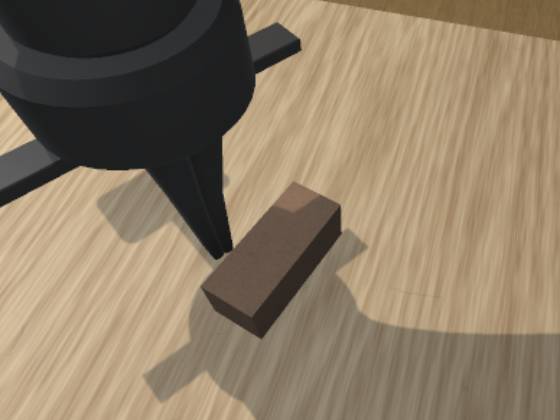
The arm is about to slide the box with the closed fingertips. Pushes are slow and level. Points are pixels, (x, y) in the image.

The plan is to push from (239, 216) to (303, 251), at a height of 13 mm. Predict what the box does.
It slides, and turns clockwise by about 40° (seen from above).
